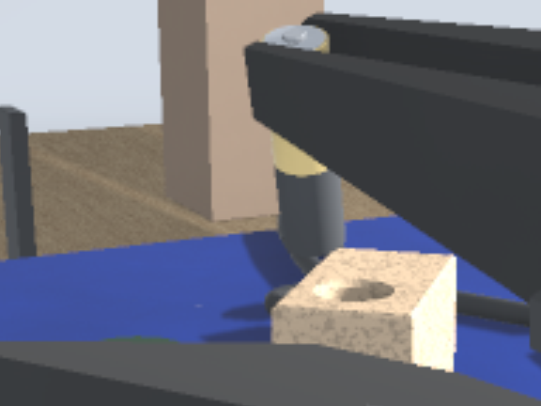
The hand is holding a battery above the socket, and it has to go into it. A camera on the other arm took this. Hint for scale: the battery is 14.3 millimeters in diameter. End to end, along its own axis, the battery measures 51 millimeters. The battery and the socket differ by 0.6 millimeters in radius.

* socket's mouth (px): (354, 290)
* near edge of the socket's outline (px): (354, 299)
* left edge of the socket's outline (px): (320, 290)
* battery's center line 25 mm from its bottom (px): (304, 144)
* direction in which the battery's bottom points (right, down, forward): [0.06, 0.78, 0.63]
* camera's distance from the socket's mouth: 31.5 cm
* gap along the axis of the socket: 1.0 cm
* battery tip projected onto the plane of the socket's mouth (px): (314, 281)
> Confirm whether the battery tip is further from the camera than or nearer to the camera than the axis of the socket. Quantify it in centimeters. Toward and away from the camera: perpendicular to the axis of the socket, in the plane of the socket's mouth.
Hard to tell from this view: somewhere between 0.2 cm further and 1.2 cm further. I'd look again from closer, or from another side.
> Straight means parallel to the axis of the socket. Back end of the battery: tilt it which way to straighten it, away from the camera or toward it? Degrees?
Away from the camera, 20°
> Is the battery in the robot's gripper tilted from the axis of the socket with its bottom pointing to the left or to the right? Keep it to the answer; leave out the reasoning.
right
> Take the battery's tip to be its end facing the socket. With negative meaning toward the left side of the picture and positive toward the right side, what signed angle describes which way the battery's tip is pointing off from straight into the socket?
+4°
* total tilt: 21°
